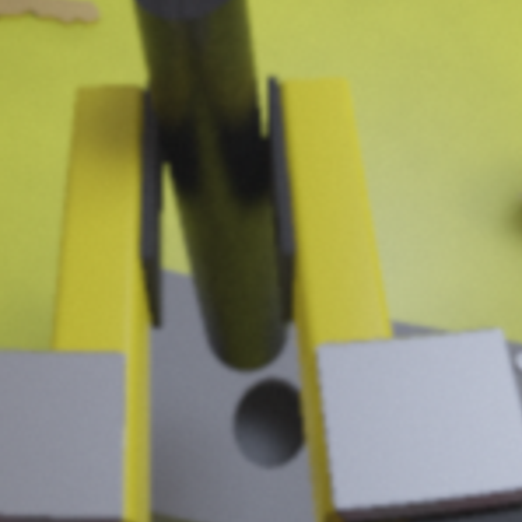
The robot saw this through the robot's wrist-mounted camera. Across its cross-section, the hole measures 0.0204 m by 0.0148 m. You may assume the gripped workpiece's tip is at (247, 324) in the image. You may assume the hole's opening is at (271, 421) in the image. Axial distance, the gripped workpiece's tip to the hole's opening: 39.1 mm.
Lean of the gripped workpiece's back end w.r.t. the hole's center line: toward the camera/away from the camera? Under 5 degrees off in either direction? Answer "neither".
neither

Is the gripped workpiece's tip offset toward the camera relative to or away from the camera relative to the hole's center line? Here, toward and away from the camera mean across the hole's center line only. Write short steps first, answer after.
Tip at (247, 324), hole at (271, 421)
Gap along the axis ≈ 39.1 mm
Pushed straight in, it lands at (213, 422)
Its miss has a component of 20.4 px toward the camera
Scale that way ≈ 4.56 px/mm
Offset = 20.4 / 4.56 = 4.5 mm
Final answer: toward

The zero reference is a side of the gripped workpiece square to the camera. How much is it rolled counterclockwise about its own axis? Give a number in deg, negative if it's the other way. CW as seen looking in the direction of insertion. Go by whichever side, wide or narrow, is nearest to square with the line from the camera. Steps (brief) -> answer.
Across its tip, its midline runs from (204, 327) to (289, 319)
Square to the camera, that would run from (204, 330) to (289, 316)
So it's rolled about 5° clockwise
Final answer: -5

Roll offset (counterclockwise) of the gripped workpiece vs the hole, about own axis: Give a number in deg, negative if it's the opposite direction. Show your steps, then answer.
Across its tip, its midline runs from (204, 327) to (289, 319)
Matched to the hole, that would run from (205, 320) to (289, 327)
So it's rolled about 12° counterclockwise
Final answer: 12
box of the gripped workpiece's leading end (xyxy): [204, 278, 290, 373]
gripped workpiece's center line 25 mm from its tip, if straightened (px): (275, 237)
